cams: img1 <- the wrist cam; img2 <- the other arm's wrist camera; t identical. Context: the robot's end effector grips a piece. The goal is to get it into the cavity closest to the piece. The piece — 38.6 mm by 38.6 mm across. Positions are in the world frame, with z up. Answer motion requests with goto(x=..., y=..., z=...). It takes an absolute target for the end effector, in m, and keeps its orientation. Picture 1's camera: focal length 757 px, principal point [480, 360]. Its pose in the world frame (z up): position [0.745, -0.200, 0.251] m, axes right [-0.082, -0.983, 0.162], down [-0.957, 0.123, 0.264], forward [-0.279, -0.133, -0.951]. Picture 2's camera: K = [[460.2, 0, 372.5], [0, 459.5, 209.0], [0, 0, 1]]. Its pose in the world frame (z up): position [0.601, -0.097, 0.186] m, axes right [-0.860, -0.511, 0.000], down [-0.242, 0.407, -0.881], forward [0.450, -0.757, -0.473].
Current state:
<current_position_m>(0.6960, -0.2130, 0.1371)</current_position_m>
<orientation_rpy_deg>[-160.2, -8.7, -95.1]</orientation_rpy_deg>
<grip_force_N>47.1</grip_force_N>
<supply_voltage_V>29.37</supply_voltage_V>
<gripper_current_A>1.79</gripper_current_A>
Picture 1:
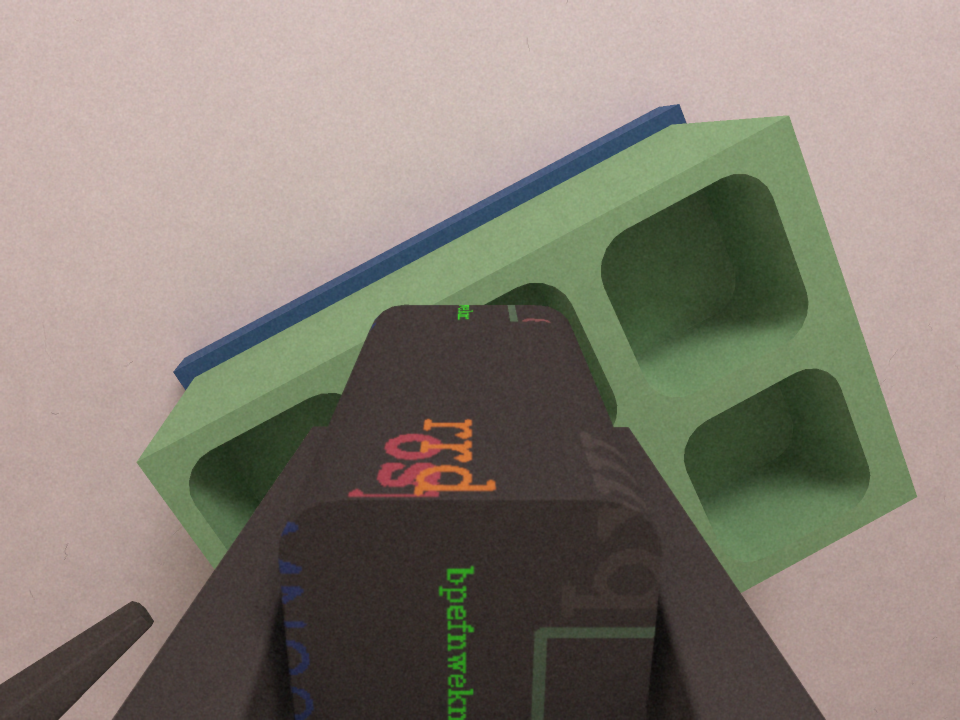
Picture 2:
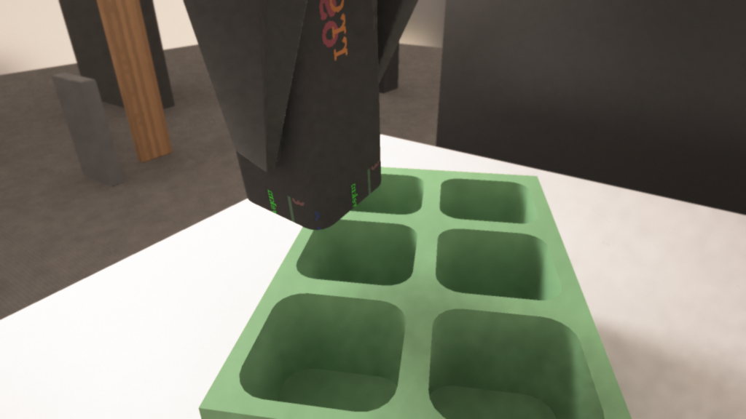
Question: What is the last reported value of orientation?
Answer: [-160.2, -8.7, -95.1]
